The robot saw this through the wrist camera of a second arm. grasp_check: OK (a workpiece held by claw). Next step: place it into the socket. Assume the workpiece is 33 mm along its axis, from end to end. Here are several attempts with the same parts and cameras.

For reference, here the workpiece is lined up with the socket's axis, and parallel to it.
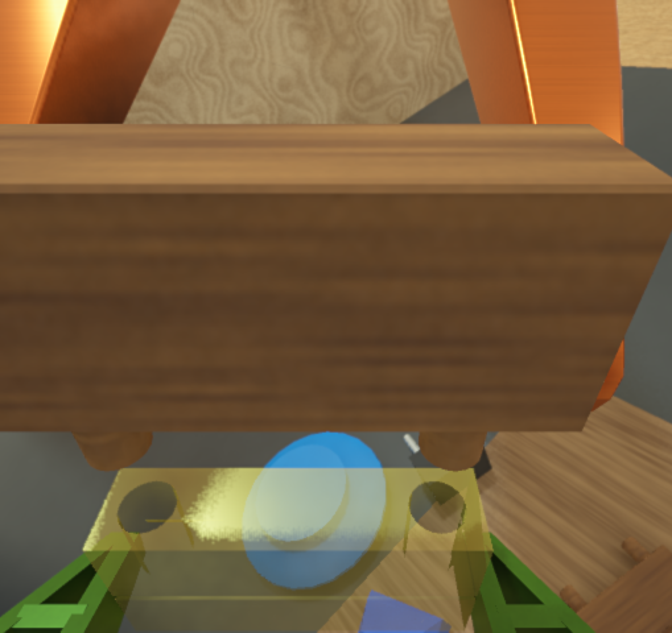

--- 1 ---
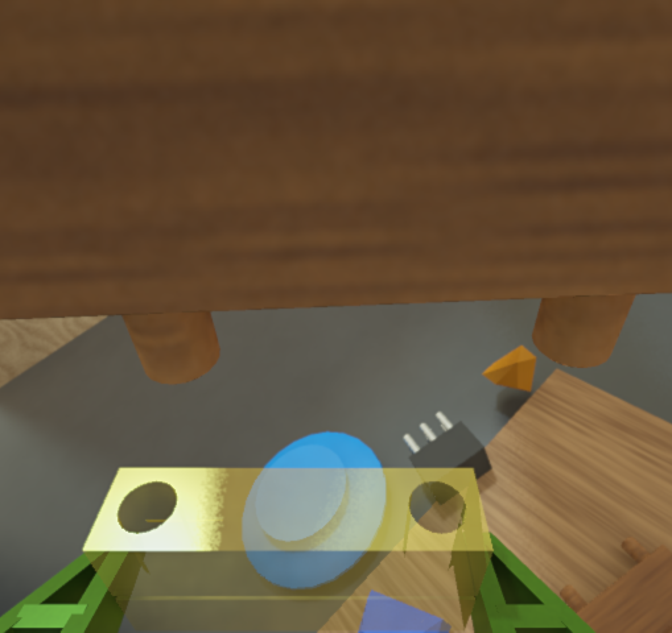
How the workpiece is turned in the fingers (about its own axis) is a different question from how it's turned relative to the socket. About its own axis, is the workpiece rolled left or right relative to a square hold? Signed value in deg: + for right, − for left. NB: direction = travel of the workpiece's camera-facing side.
0.0
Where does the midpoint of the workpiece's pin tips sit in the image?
[376, 354]
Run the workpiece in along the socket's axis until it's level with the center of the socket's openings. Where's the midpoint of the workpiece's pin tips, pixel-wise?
[369, 503]
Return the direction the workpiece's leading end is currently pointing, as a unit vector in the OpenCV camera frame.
[0.03, 0.79, 0.61]
